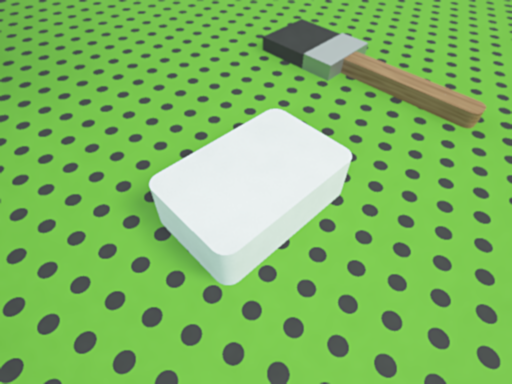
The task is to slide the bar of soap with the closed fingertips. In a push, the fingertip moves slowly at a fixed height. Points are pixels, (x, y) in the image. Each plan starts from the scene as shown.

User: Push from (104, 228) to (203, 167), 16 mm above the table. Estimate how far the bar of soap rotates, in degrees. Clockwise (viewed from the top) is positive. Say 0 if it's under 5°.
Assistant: 21

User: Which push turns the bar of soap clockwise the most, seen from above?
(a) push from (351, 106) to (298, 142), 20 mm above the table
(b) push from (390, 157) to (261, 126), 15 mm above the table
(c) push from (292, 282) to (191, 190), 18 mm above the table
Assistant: (c)

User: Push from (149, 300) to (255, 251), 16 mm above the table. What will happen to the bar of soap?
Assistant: It slides, and turns counterclockwise by about 20° (seen from above).

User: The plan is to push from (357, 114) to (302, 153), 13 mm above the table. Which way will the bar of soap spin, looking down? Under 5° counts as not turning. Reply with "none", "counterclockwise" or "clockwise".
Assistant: none

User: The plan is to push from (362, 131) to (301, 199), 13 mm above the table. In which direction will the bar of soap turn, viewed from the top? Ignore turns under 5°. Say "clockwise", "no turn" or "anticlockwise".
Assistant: clockwise

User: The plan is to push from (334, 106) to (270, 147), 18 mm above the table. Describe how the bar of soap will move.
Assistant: It slides, and turns counterclockwise by about 15° (seen from above).

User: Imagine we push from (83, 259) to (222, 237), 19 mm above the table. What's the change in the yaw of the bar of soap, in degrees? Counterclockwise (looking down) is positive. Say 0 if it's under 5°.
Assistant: 16

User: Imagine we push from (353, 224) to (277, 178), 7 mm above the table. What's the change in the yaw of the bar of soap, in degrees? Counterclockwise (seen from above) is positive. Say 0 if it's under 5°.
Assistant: 32

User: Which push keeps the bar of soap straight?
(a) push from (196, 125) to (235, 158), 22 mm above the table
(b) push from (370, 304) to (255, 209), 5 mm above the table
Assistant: (a)

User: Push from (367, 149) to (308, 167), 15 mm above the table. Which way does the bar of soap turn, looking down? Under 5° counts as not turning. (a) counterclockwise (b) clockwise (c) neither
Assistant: c

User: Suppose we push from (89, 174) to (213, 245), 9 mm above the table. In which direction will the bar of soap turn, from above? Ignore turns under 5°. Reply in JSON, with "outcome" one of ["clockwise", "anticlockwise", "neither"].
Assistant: {"outcome": "anticlockwise"}

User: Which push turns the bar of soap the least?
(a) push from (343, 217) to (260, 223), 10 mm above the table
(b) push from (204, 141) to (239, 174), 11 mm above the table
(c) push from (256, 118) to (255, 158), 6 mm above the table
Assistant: (b)
